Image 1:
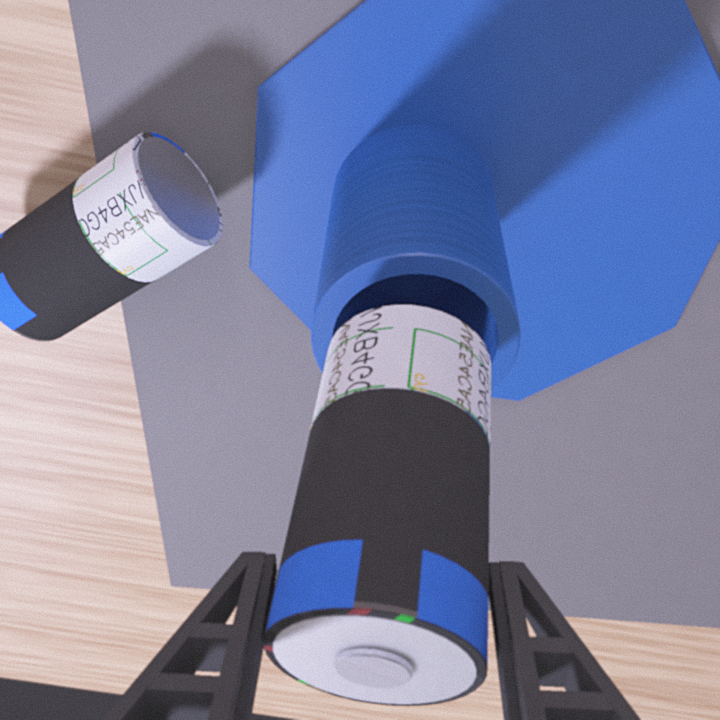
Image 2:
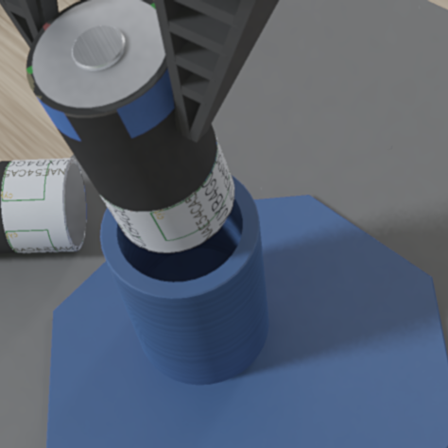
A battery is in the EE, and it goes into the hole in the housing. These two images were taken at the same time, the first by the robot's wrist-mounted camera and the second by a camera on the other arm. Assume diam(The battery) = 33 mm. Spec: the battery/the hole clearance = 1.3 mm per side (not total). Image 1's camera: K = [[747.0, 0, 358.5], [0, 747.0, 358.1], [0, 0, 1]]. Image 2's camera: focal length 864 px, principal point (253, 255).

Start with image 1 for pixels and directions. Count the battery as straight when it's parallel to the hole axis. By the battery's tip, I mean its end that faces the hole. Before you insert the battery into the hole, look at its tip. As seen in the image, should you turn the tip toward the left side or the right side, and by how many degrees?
The left side, 5 degrees

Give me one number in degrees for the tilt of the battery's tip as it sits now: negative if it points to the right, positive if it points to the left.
-5°

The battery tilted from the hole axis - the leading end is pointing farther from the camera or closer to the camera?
Closer

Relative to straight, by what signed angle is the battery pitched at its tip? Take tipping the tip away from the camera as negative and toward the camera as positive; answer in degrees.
+6°

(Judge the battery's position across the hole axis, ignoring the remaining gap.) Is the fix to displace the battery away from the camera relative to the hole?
Yes

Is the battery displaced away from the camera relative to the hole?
No
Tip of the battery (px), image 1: (408, 365)
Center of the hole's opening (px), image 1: (414, 343)
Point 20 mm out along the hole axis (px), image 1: (415, 407)
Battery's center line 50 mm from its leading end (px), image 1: (381, 594)
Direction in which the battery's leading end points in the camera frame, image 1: [0.13, -0.71, 0.69]
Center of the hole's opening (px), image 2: (179, 226)
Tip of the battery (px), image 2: (175, 199)
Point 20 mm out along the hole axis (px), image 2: (169, 185)
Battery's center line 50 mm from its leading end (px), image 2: (116, 82)
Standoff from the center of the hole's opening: 9.8 mm
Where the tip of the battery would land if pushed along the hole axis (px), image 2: (179, 218)
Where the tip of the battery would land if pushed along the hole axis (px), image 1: (408, 335)
